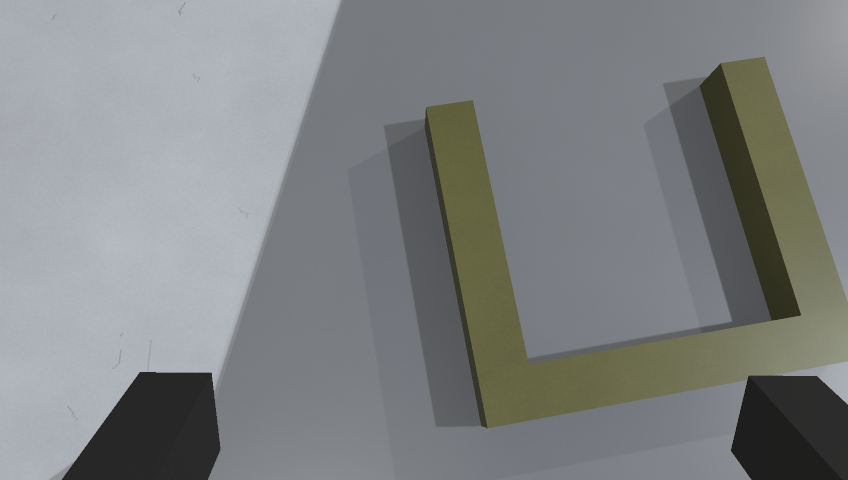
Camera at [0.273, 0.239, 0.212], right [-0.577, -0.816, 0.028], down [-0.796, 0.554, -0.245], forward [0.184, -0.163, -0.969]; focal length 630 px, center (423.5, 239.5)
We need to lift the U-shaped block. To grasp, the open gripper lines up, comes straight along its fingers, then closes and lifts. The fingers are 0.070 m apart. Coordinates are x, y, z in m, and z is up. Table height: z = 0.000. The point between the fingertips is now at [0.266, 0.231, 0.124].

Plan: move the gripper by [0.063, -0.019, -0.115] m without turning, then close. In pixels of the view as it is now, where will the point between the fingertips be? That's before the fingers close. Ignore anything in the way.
[375, 210]

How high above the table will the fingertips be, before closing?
0.009 m

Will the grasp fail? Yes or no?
Yes

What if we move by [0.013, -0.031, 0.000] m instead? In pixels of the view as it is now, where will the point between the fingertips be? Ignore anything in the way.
[595, 204]

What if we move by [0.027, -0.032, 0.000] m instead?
[541, 130]

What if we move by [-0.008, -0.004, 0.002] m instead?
[541, 436]

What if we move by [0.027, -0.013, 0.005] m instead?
[442, 186]

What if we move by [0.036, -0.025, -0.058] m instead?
[445, 217]

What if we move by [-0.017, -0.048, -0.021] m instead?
[742, 322]
